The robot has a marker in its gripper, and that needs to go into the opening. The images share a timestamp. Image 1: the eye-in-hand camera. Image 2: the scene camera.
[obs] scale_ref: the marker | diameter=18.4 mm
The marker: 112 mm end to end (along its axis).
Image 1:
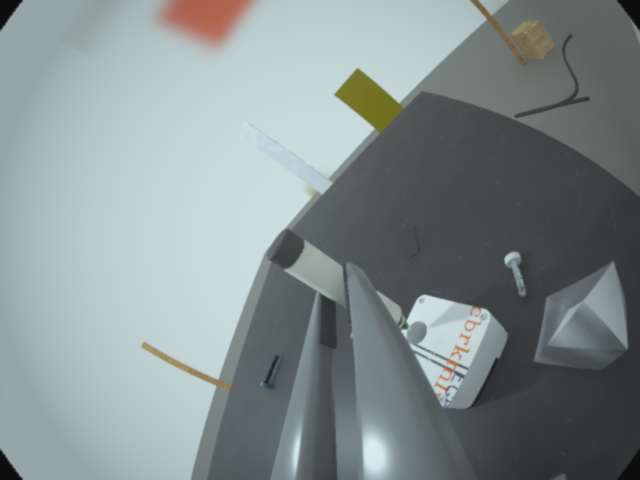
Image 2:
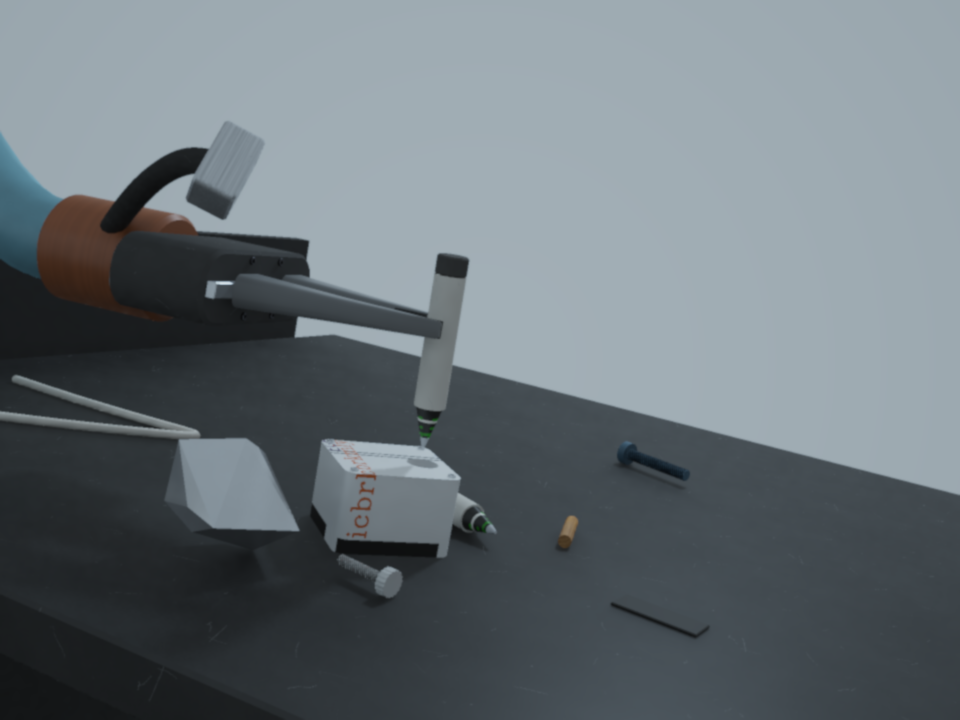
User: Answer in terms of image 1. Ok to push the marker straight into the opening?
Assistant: No. Tilt the marker's back end 2.1 deg down in the image, pivoting on its leading end. Shift the marker 1 mm farther from the camera. Then guide it straight in.
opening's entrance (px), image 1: (416, 332)
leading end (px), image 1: (410, 329)
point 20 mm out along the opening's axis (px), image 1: (400, 324)
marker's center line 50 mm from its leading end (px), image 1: (364, 300)
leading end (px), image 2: (423, 446)
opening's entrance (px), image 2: (422, 463)
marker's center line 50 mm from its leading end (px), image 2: (436, 363)
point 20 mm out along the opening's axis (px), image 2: (428, 430)
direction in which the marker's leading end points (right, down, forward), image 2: [-0.16, 0.97, 0.19]
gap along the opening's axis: 10 mm
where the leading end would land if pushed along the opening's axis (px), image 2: (420, 463)
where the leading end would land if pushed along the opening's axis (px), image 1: (417, 333)

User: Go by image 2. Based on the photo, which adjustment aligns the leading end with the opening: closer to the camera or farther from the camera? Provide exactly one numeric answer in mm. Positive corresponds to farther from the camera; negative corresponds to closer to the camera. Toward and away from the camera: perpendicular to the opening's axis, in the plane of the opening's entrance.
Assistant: 0

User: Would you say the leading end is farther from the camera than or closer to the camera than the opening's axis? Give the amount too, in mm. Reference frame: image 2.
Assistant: 0 mm

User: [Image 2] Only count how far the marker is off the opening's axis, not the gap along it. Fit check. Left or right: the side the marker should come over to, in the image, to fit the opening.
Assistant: Right
